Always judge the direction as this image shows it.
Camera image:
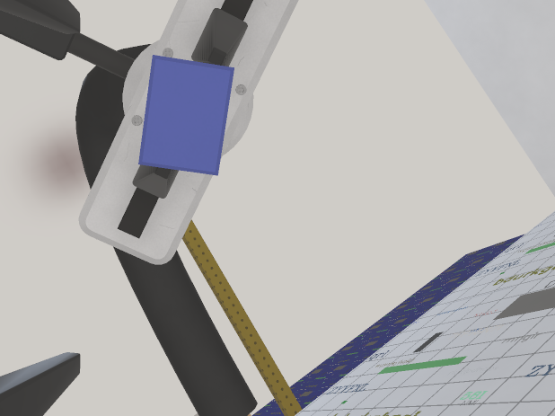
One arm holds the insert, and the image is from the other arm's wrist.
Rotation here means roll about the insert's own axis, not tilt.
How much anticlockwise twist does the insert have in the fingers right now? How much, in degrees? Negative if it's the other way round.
17

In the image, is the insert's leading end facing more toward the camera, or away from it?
Toward

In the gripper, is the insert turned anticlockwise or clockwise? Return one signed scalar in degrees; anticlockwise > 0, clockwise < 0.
17
